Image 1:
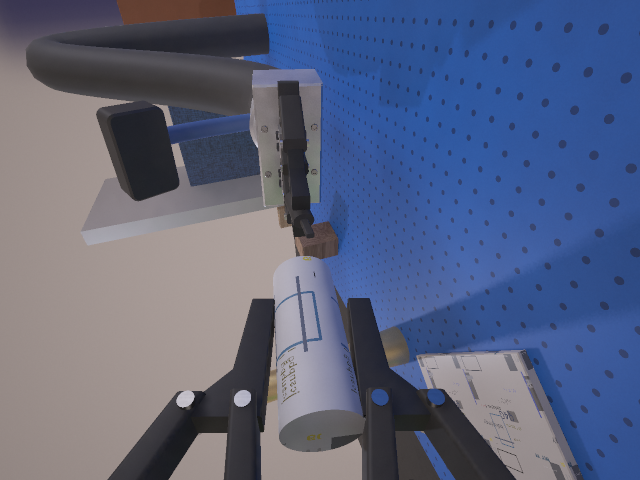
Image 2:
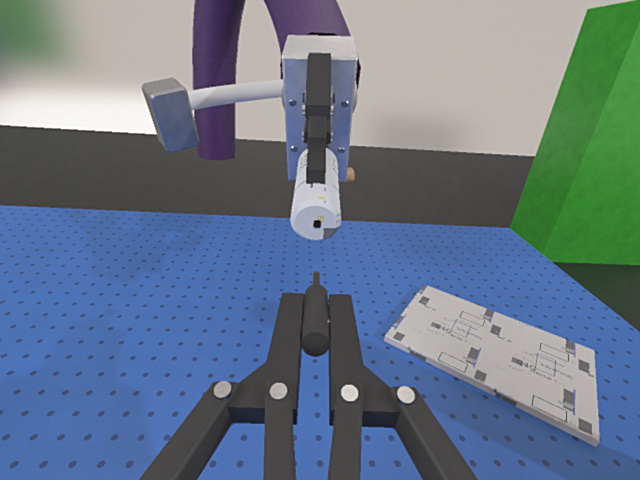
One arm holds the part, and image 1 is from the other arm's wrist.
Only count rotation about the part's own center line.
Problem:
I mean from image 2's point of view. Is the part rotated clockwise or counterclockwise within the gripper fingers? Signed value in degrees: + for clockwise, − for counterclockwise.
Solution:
0
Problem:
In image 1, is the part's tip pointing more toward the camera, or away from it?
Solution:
Toward
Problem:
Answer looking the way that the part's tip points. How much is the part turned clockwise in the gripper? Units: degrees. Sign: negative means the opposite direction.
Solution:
0
